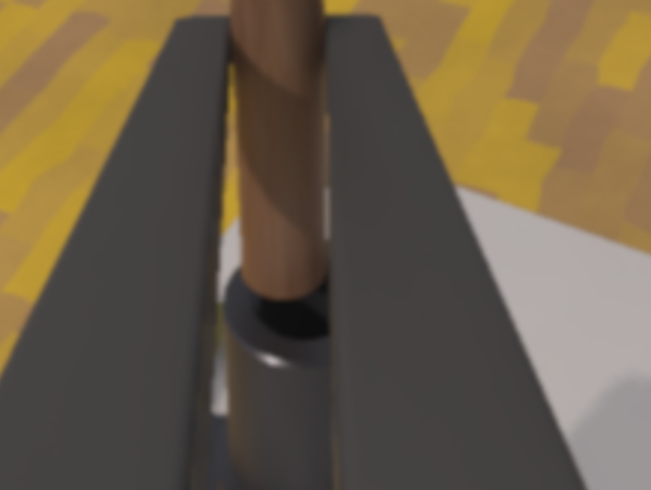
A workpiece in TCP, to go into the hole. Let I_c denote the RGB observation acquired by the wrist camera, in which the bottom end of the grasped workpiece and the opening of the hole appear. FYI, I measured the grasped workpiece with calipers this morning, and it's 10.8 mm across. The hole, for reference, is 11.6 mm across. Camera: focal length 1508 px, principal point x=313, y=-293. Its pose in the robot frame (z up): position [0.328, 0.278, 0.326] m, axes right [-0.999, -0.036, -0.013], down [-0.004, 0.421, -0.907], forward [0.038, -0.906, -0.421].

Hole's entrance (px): x=306, y=297
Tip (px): x=284, y=265
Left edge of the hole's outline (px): x=259, y=298
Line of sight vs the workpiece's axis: 45°
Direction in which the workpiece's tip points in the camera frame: [0.01, 0.91, 0.42]
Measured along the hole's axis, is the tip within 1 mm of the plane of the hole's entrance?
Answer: No
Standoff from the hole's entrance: 3.1 mm
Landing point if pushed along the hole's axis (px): x=284, y=283
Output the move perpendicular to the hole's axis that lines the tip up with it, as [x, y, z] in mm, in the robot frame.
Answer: [-2.7, 2.1, 0.0]
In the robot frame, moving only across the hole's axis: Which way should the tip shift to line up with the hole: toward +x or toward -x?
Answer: -x
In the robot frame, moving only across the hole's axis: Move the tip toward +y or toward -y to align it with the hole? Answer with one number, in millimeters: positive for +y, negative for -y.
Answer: 2.1
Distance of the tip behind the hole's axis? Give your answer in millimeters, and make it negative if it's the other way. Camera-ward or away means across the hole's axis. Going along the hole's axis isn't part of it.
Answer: 2.3
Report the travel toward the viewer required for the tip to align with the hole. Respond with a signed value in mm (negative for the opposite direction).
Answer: 2.3
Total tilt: 0°
